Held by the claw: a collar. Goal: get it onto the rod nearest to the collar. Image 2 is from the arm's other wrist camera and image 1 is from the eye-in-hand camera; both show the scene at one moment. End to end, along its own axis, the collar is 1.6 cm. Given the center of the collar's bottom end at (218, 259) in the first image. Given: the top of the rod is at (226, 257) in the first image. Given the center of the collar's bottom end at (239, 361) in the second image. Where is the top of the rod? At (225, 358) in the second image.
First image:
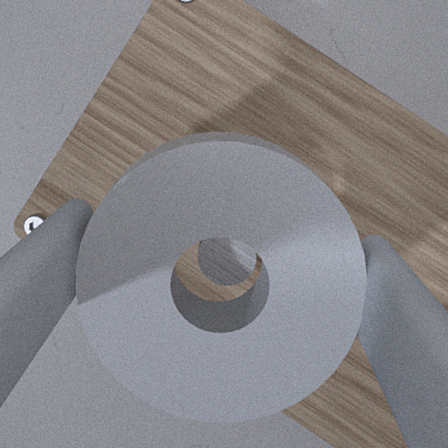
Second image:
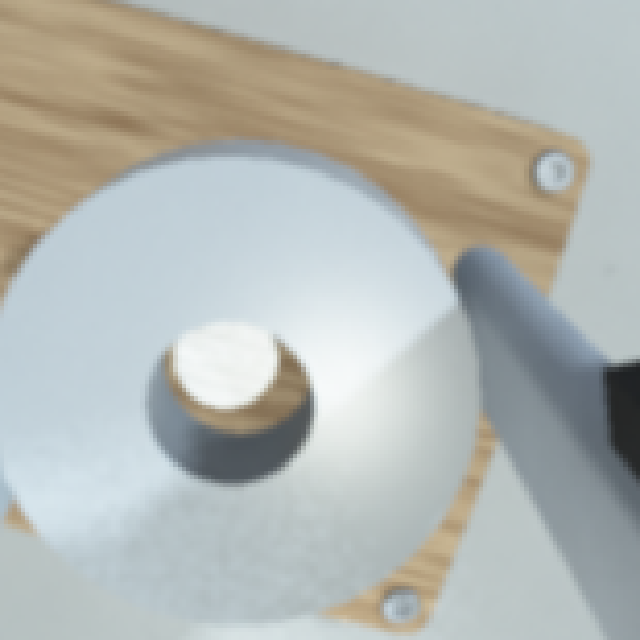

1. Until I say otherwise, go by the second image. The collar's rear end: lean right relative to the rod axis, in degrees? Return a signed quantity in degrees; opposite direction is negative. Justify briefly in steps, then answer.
Leading end at (239, 361)
10 mm back along its center line: (233, 388)
If it were straight, that would be at (237, 387)
The difference has a component of 3.6 px left
At about 9.53 px/mm, that's 3.6 / 9.53 = 0.4 mm
Its rear end leans asin(0.4 / 10) = 2° that way, so its leading end points right
So: -2
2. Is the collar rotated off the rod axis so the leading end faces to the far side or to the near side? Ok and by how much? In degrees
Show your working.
If it were straight, the collar would be seen about 16° from end-on
It's seen about 17° from end-on
Its rear end leans 17 - 16 = 1° to the far side, so its leading end points to the near side
So: Near side, 1°
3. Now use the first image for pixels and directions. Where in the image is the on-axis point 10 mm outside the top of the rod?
(226, 272)
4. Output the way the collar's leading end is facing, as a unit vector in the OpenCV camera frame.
[0.04, -0.12, 0.99]
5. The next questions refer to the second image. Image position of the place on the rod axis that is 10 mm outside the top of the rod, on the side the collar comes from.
(222, 383)
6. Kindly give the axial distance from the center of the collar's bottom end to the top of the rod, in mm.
2.2 mm
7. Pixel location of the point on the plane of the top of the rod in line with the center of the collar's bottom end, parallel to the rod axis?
(239, 356)
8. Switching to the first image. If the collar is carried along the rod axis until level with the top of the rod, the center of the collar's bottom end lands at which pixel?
(218, 256)
